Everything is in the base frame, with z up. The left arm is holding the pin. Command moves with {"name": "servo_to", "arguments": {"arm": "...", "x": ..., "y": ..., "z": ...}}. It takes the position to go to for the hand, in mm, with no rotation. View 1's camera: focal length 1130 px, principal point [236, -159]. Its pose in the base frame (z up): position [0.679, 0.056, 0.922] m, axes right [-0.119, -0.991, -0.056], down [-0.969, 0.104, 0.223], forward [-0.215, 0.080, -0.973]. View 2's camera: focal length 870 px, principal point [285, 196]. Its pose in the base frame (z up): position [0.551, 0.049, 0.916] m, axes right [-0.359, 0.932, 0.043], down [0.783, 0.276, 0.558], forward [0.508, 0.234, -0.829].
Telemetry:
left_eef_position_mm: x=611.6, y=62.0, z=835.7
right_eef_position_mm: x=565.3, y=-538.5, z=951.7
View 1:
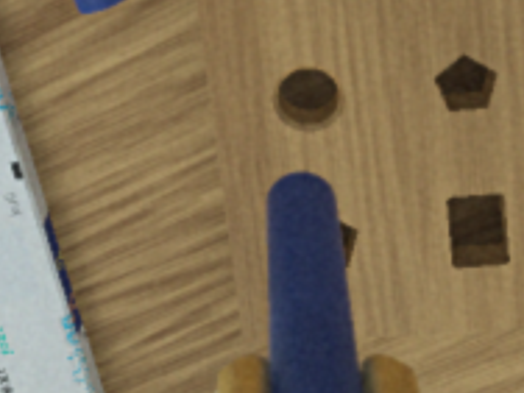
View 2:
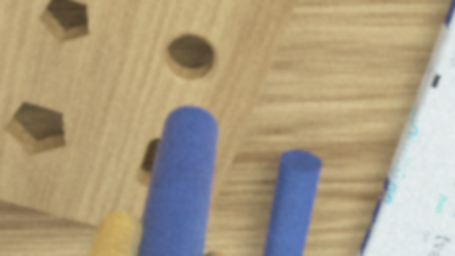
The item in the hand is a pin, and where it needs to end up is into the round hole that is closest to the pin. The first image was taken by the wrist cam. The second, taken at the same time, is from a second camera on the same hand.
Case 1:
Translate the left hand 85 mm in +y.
{"name": "servo_to", "arguments": {"arm": "left", "x": 611.6, "y": 147.0, "z": 835.7}}
